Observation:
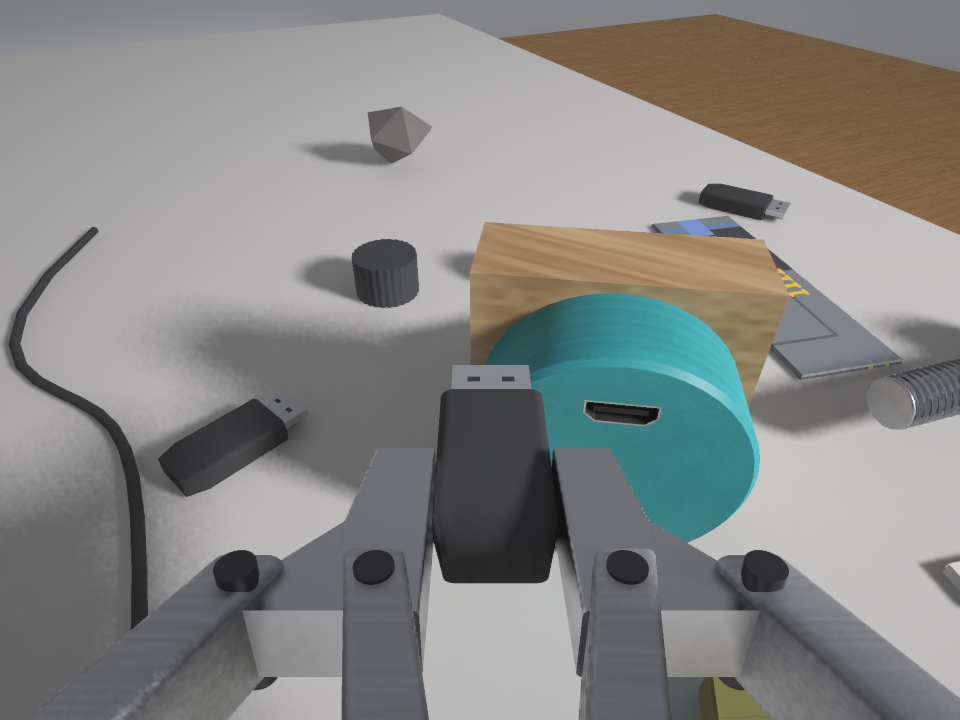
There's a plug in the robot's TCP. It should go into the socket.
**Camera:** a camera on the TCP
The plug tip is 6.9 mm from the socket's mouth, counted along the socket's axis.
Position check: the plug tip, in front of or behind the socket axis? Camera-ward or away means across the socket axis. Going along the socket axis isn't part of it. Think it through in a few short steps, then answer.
Leading end at (490, 373), socket at (621, 413)
Gap along the axis ≈ 6.9 mm
Pushed straight in, it lands at (494, 351)
Its miss has a component of 53.7 px toward the viewer
Scale that way ≈ 3.82 px/mm
Offset = 53.7 / 3.82 = 14.1 mm
Answer: in front
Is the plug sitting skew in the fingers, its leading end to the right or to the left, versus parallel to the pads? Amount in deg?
0°
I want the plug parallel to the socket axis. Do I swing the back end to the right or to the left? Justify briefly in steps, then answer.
Leading end at (490, 373)
30 mm back along its center line: (494, 500)
If it were straight, that would be at (465, 502)
The difference has a component of 29.1 px to the right
At about 6.71 px/mm, that's 29.1 / 6.71 = 4.3 mm
Its back end leans asin(4.3 / 30) = 8° that way, so its leading end points to the left
Answer: left
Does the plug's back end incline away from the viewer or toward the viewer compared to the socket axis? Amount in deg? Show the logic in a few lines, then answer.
If it were straight, the plug would be seen about 40° from end-on
It's seen about 38° from end-on
Its back end leans 40 - 38 = 2° toward the viewer, so its leading end points away from the viewer
Answer: toward, 2°
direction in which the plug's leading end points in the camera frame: [0.00, -0.60, 0.80]
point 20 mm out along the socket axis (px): (625, 490)
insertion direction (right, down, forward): [0.14, -0.62, 0.77]
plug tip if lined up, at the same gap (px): (622, 438)
